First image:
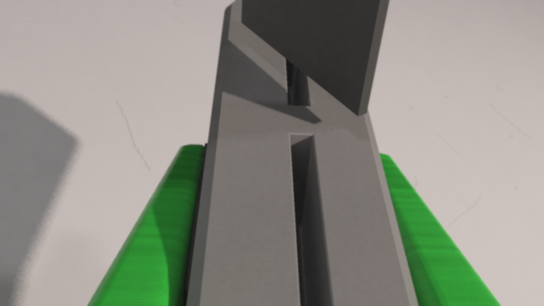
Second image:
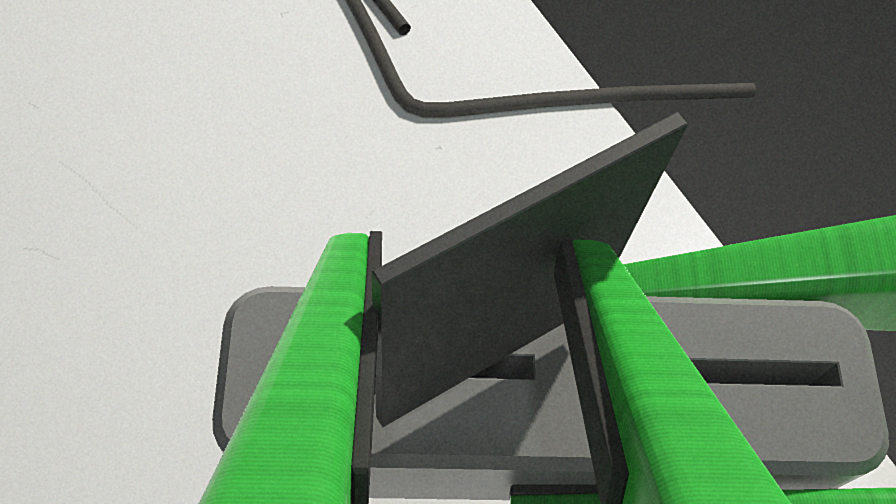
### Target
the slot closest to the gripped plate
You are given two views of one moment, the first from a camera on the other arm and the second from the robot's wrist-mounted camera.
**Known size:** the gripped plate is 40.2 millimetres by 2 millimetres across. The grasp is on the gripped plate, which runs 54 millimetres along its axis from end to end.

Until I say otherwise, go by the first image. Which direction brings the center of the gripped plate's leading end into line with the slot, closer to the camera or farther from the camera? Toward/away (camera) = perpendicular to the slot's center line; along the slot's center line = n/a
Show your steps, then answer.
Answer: The first image: leading end at (296, 63), slot at (294, 52)
The second image: leading end at (489, 359), slot at (404, 364)
Let g be the gap along the axis, d the offset away from the first image's camera, and s the offset to the right in the first image
s ≈ 0.8 mm
In the first image it looks -2.2 mm out along the axis: 0.88 g + 0.47 d = -2.2
In the second image it looks 13.3 mm across the axis (right is positive): -1.0 d + 0.06 s = 13.3
Solving: g = 4.6 mm, d = -13.3 mm
Final answer: farther
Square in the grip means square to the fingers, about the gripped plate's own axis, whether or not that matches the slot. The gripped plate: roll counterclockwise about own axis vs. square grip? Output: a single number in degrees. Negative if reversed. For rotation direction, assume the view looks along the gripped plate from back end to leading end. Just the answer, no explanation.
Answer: 32
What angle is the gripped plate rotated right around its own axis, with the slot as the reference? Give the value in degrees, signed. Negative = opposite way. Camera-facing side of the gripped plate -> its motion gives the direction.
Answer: 32
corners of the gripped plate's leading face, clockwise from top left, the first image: (241, 23), (249, 21), (366, 114), (357, 117)
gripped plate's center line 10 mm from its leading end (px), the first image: (302, 16)
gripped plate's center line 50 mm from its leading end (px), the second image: (532, 210)
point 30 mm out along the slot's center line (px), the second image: (408, 291)
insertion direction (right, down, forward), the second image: [-0.06, 0.44, 0.90]
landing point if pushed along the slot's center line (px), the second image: (486, 368)
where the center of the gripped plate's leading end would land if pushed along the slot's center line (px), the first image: (294, 83)
